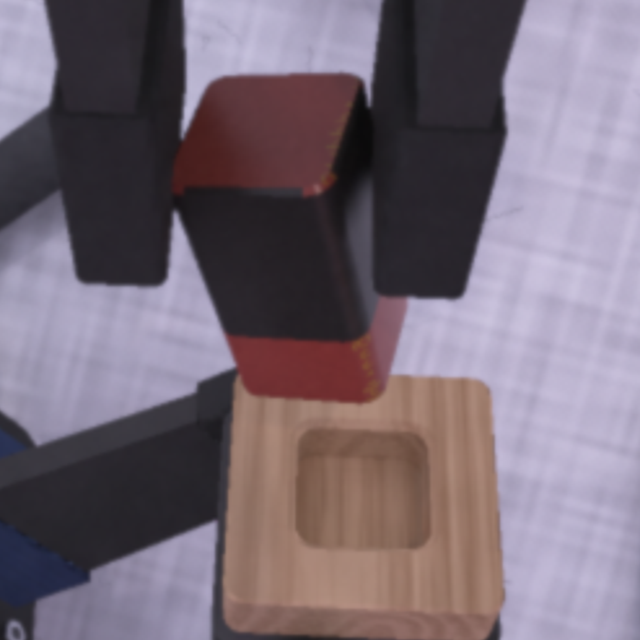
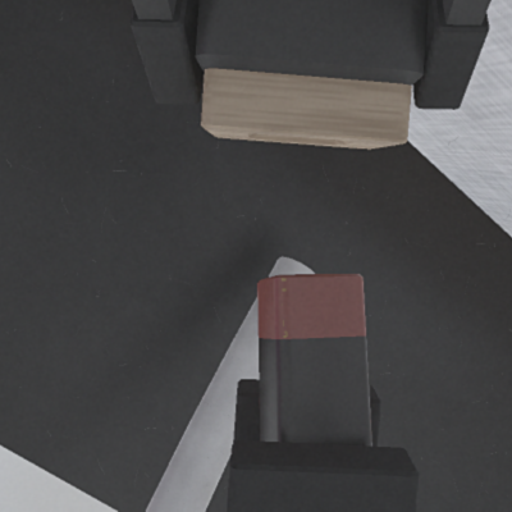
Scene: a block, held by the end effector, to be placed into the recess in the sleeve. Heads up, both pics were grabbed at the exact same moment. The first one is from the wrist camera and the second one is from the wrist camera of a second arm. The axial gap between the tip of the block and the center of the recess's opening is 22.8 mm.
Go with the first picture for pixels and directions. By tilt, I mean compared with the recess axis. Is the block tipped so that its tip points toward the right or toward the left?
Its tip points toward the right.
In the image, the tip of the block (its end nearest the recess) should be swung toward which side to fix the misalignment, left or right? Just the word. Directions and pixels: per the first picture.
left
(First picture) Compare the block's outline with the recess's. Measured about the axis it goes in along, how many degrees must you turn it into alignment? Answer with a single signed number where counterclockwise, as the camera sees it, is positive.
+13 degrees
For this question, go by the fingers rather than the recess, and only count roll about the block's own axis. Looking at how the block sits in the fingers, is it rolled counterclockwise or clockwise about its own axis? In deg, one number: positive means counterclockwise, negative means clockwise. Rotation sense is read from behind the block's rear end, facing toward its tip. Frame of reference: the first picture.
-13
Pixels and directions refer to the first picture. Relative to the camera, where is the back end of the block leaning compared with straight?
Away from the camera
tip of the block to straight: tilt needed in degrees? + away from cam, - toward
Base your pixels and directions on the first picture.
+3°
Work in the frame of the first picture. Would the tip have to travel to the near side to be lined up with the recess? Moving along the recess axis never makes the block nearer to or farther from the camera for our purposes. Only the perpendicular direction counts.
yes
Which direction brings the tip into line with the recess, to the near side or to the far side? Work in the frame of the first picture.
near side
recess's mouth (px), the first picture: (363, 483)
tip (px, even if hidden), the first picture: (326, 345)
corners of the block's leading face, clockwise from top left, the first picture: (279, 291), (407, 296), (378, 404), (244, 394)
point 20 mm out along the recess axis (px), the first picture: (382, 386)
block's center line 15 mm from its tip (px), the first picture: (296, 238)
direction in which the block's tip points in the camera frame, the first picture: [0.24, 0.56, 0.79]
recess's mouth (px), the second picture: (298, 139)
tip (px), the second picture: (308, 277)
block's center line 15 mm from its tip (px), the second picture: (311, 372)
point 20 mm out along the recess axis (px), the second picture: (290, 254)
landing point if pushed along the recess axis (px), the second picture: (318, 139)
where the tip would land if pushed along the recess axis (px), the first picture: (313, 459)
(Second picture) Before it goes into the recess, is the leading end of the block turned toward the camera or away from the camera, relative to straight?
away
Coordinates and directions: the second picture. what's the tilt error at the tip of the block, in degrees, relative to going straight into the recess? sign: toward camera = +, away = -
-14°
